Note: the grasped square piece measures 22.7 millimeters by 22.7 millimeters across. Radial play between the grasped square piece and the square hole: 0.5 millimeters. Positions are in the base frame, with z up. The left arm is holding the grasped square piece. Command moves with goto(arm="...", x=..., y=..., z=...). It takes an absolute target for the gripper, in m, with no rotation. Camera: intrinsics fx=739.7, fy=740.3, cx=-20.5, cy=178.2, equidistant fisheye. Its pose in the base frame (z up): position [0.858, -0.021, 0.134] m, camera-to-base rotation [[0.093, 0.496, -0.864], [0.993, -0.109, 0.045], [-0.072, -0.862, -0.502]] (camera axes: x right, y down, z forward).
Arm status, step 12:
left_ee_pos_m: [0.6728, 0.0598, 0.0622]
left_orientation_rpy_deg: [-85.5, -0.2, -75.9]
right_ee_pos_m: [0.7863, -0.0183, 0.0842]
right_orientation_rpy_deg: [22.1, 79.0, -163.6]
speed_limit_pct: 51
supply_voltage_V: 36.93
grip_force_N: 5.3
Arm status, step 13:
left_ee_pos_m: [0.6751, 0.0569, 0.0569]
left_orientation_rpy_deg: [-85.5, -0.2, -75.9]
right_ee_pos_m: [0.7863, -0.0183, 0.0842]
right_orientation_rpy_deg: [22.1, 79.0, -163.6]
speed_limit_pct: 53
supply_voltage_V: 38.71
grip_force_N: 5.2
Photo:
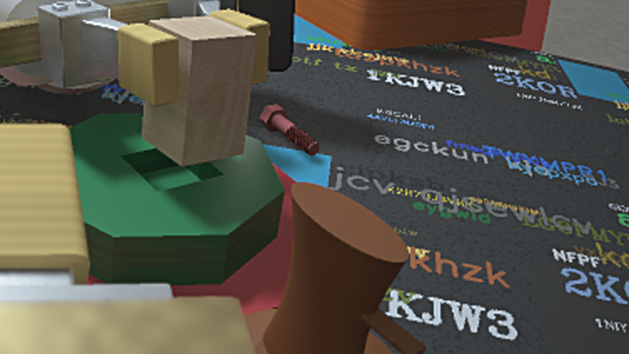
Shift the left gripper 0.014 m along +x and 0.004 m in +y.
goto(arm="left", x=0.6891, y=0.0609, z=0.0569)

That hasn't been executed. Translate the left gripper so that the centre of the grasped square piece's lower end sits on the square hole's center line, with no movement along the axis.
goto(arm="left", x=0.6740, y=0.0511, z=0.0569)
